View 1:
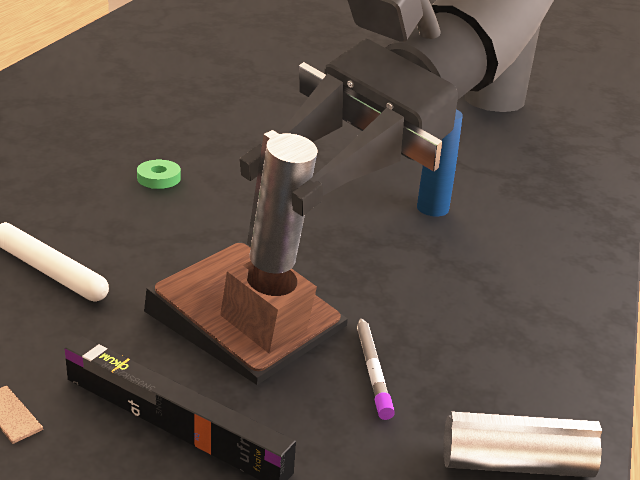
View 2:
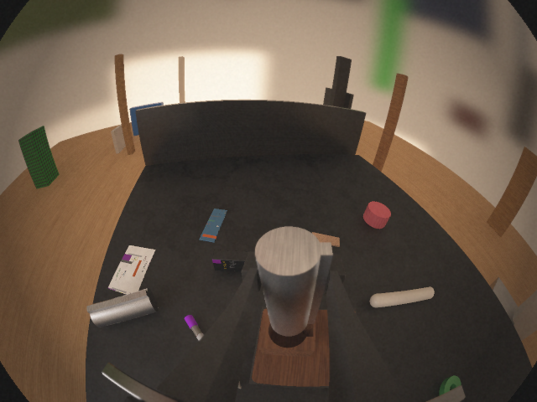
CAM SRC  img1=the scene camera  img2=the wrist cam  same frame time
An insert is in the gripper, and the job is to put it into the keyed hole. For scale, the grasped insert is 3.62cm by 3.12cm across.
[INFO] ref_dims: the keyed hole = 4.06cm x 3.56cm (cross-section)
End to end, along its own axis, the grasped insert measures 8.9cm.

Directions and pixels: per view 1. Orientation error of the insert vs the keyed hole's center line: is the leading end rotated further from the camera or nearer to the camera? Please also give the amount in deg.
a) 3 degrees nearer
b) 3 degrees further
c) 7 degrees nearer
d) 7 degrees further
b

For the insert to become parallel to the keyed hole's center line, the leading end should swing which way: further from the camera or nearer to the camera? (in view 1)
nearer
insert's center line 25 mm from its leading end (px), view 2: (289, 306)
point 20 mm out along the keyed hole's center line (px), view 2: (288, 323)
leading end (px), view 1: (272, 257)

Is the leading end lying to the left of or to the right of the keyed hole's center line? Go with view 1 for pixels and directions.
left

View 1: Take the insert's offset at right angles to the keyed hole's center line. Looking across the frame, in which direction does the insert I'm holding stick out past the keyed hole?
To the left.
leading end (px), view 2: (289, 319)
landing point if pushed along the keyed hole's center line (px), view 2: (288, 326)
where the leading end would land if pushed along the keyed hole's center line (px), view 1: (268, 280)

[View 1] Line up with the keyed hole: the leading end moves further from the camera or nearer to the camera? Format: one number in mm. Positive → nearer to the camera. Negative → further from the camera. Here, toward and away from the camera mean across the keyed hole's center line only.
-2.9

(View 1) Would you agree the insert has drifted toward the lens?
Yes
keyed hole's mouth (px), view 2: (288, 329)
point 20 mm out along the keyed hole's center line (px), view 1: (276, 256)
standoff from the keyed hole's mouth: 20.5 mm
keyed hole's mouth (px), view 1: (272, 278)
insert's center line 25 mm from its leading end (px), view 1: (277, 229)

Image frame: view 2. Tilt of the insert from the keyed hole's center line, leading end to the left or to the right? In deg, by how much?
1 degree right
